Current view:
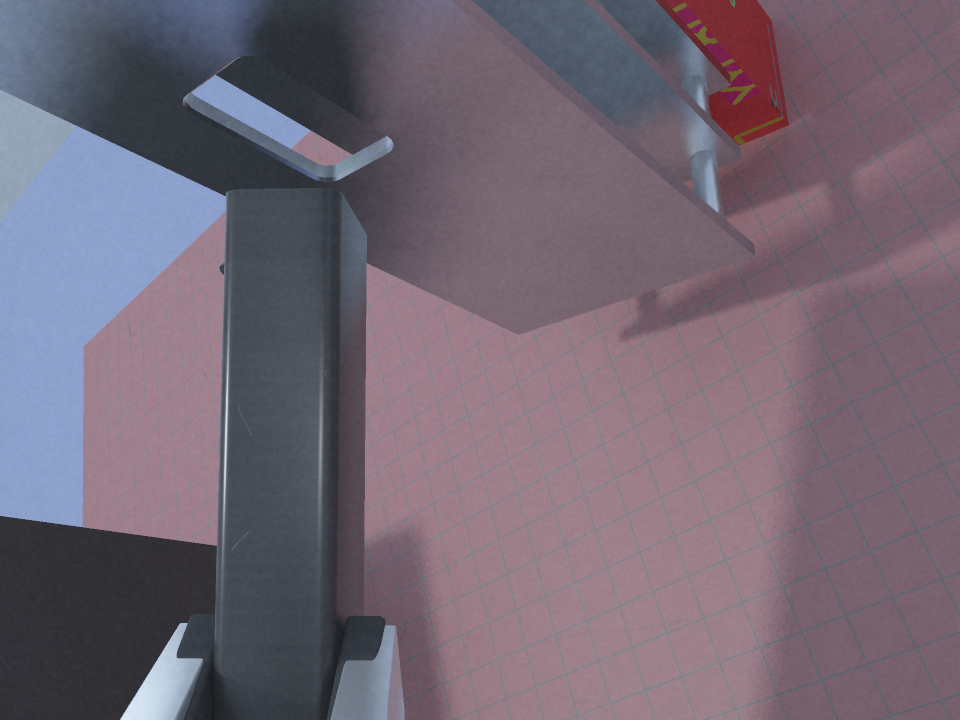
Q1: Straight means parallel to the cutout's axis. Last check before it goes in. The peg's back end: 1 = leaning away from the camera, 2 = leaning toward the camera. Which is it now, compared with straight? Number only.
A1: 1
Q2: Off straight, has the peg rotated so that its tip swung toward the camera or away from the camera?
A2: Toward the camera
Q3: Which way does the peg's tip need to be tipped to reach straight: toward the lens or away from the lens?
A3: Away from the lens, by 14°.
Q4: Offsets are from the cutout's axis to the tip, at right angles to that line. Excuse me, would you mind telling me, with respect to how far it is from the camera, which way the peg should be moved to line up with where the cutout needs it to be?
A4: Nearer the camera
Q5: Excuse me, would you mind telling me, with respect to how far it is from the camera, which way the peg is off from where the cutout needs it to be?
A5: Too far from the camera
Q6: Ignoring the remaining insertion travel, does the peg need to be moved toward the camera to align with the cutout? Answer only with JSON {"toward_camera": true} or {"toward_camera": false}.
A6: {"toward_camera": true}
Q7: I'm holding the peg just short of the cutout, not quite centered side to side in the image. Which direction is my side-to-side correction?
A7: Leftward.
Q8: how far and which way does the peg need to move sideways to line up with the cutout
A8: 2.3 mm left
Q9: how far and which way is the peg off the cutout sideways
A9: 2.3 mm right
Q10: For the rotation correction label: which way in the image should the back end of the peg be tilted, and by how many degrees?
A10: Left, 3°
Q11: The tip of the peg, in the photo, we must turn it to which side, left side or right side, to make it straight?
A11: right
